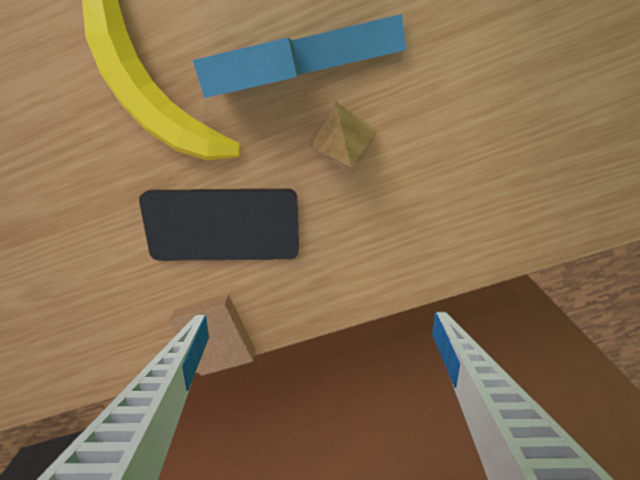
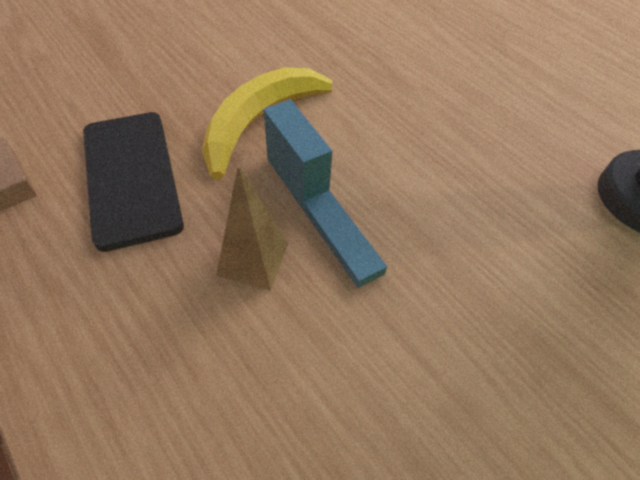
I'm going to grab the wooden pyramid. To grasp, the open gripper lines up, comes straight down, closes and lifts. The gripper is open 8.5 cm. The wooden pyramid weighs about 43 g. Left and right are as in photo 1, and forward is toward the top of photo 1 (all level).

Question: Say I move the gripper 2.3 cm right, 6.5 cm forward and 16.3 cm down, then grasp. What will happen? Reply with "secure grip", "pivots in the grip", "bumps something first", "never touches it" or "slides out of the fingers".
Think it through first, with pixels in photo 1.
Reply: Open fingertips: (290, 102) and (416, 101)
Their height above the table: 7.8 cm
Way in: clear.
Between the pads: nothing. They close 2.4 cm to the side of it.
Answer: never touches it
